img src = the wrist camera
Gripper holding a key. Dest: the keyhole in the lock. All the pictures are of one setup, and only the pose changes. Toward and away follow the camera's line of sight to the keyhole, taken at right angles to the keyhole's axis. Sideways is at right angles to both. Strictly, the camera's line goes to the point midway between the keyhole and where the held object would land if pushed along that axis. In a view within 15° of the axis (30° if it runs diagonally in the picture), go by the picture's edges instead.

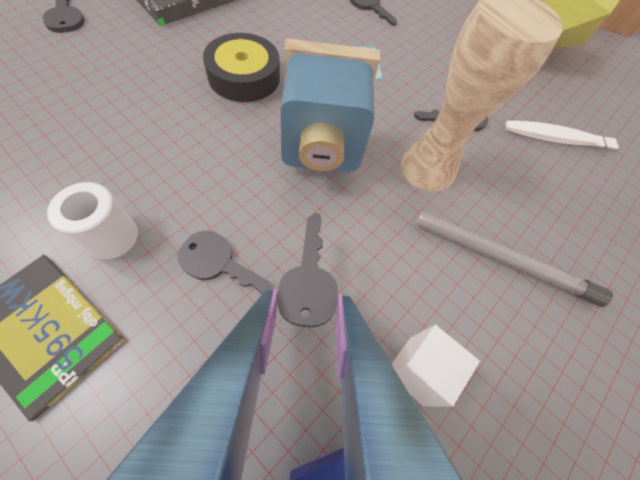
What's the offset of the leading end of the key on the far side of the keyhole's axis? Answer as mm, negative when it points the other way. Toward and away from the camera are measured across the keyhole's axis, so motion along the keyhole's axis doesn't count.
4.3
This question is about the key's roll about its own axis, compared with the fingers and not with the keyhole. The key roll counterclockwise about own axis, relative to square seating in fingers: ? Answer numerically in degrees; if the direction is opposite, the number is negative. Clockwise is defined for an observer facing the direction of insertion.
0
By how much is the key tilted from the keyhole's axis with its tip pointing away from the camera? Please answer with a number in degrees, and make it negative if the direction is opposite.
0
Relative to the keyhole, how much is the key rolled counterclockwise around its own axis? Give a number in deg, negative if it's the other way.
2
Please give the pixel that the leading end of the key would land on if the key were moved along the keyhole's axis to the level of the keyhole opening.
(320, 162)

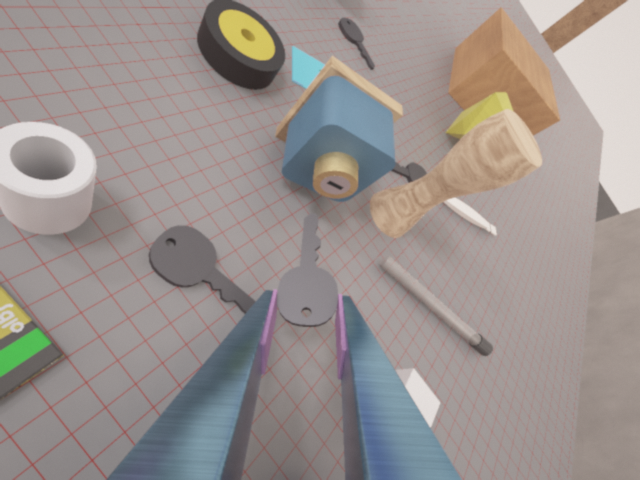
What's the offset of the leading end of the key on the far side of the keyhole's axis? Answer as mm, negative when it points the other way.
0.6
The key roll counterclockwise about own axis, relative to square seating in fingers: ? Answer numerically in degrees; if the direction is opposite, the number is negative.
0
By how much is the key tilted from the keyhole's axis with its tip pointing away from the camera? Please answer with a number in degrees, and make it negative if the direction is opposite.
0
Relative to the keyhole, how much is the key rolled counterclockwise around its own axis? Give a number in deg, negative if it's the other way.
31
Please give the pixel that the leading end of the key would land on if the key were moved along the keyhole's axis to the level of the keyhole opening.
(316, 184)

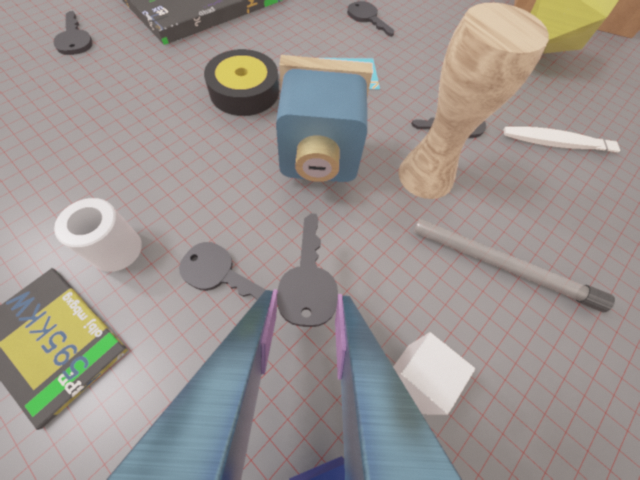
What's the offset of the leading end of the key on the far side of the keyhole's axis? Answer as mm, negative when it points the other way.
0.0
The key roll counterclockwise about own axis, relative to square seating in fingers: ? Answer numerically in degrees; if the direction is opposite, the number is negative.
0
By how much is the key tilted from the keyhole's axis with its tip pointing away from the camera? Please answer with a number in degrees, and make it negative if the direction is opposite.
0
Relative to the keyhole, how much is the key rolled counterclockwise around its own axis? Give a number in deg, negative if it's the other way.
0
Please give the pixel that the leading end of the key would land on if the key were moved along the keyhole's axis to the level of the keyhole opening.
(317, 168)

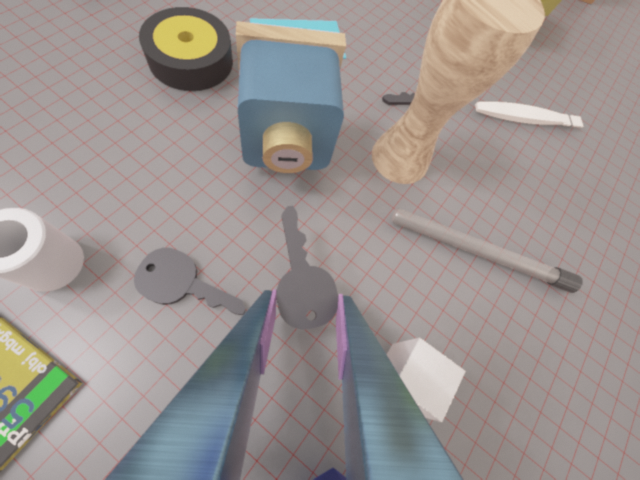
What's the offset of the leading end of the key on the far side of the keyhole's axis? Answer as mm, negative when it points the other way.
3.4
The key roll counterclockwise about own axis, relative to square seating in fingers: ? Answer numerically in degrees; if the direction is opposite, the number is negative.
-6
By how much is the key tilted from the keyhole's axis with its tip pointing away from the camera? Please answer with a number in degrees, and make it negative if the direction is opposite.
-9
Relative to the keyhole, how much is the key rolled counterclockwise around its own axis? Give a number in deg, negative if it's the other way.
1
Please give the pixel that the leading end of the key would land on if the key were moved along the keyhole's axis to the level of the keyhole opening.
(289, 163)

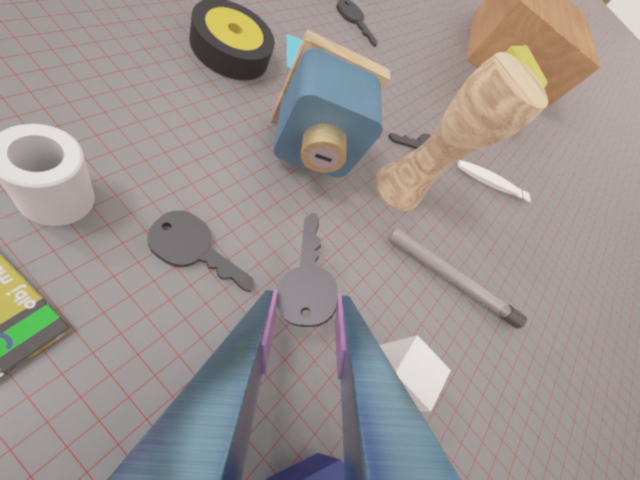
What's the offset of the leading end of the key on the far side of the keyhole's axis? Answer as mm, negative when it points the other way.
6.5
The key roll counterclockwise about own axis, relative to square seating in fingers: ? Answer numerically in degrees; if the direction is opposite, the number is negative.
6
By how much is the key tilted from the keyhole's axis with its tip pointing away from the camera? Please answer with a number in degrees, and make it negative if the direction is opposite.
0
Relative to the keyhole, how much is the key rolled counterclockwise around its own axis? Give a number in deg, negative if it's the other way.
28
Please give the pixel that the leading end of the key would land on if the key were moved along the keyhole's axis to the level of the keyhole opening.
(317, 166)

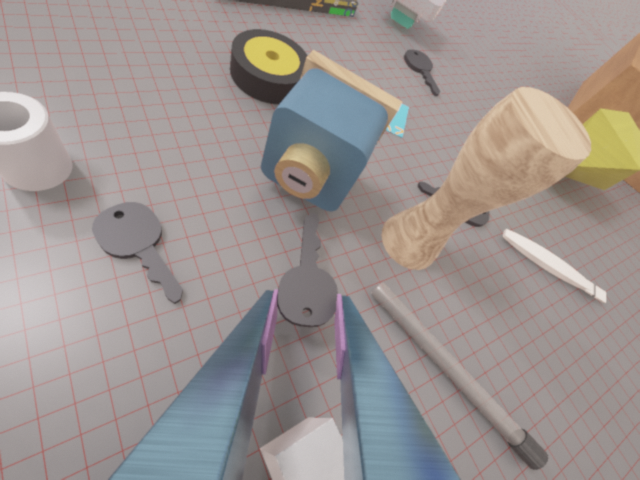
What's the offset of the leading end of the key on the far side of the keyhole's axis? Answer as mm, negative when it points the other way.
11.5
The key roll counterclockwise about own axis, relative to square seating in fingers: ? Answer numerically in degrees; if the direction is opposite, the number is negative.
-9
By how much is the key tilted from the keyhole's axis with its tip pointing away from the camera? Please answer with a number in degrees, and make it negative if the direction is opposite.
0
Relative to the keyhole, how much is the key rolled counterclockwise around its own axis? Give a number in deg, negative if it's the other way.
4
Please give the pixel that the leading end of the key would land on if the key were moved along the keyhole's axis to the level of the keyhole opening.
(316, 210)

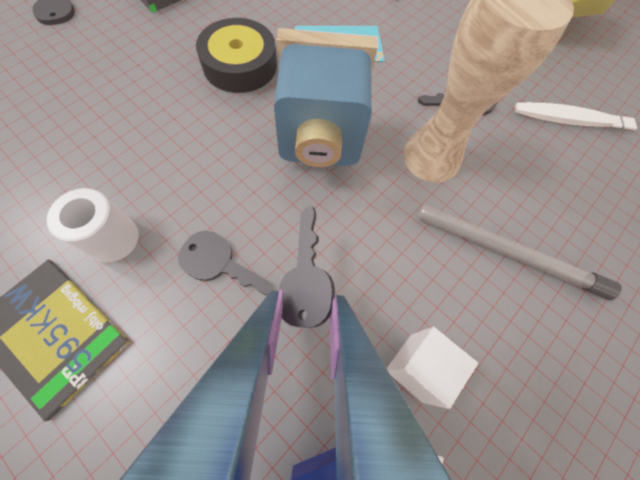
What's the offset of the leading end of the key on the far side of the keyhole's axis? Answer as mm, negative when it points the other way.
-1.2
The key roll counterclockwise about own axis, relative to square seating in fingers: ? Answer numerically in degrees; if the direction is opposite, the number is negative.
29
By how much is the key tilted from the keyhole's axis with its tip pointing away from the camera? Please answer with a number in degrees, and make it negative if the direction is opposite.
-6
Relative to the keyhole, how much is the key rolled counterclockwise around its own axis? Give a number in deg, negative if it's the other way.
29
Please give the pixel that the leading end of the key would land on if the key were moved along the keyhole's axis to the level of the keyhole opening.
(314, 151)

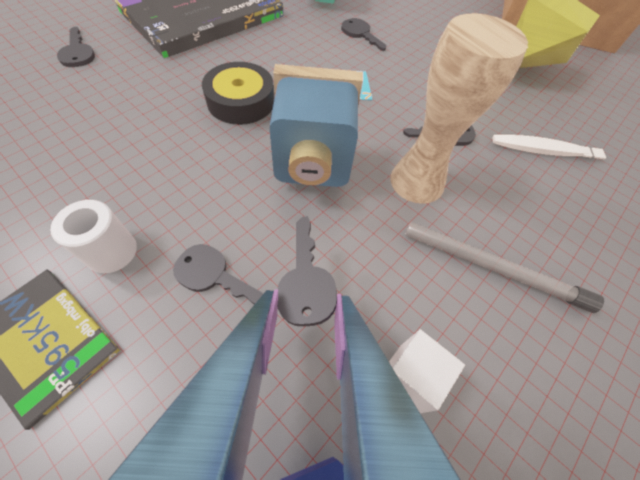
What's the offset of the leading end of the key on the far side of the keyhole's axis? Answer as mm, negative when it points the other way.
0.0
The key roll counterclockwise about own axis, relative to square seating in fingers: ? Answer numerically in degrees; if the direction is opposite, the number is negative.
11
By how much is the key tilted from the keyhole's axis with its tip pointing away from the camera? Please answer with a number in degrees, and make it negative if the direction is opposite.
2
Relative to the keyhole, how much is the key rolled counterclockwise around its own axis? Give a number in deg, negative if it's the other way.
11
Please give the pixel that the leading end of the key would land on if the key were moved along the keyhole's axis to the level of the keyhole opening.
(309, 171)
